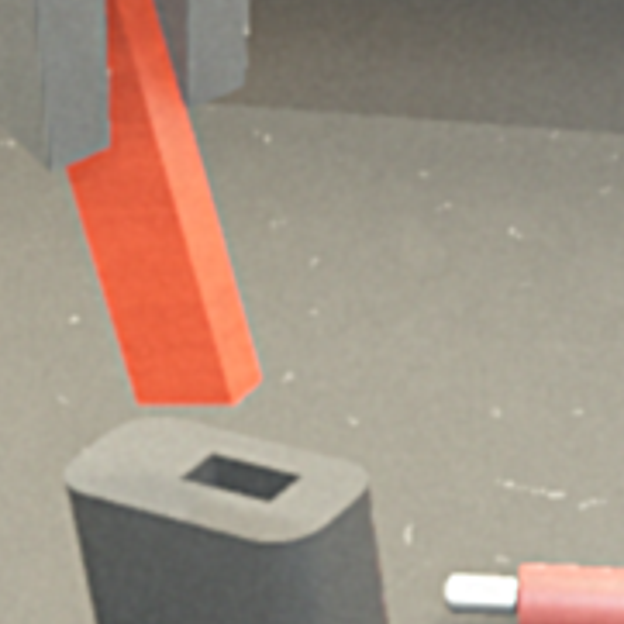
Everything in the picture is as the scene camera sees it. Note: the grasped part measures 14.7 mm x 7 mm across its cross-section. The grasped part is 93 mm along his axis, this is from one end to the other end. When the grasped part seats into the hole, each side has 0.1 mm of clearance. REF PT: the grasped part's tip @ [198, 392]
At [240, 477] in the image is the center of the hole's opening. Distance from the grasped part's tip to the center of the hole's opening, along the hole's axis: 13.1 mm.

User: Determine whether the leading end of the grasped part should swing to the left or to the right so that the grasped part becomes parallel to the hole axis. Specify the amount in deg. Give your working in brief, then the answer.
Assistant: Leading end at [198, 392]
30 mm back along its center line: [134, 174]
If it were straight, that would be at [160, 178]
The difference has a component of 24.7 px to the left
At about 8.19 px/mm, that's 24.7 / 8.19 = 3.0 mm
Its rear end leans asin(3.0 / 30) = 6° that way, so its leading end points to the right
So: 6° left

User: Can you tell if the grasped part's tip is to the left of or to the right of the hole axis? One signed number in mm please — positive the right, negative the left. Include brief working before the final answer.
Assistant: Leading end at [198, 392], hole at [240, 477]
Gap along the axis ≈ 13.1 mm
Pushed straight in, it lands at [214, 480]
Its miss has a component of 26.3 px to the left
Scale that way ≈ 7.74 px/mm
Offset = 26.3 / 7.74 = 3.4 mm
So: -3.4

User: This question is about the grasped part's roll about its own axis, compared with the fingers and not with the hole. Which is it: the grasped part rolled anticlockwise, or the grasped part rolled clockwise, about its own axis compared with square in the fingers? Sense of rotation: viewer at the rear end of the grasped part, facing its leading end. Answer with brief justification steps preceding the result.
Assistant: Across its leading end, its midline runs from [151, 392] to [247, 392]
Square in the fingers, that would run from [169, 381] to [229, 403]
So it's rolled about 26° anticlockwise
So: anticlockwise

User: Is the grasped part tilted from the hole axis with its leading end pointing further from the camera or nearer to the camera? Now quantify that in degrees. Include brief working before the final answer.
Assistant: Leading end at [198, 392]
30 mm back along its center line: [134, 174]
If it were straight, that would be at [160, 178]
The difference has a component of 10.7 px further from the camera
At about 3.35 px/mm, that's 10.7 / 3.35 = 3.2 mm
Its rear end leans asin(3.2 / 30) = 6° that way, so its leading end points nearer to the camera
So: 6° nearer

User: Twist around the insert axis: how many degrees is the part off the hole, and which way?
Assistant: 8°, counterclockwise
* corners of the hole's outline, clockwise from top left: [178, 478], [212, 452], [303, 475], [269, 503]
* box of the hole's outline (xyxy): [178, 452, 303, 503]
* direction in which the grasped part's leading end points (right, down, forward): [0.25, 0.87, 0.43]
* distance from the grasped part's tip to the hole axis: 3.4 mm
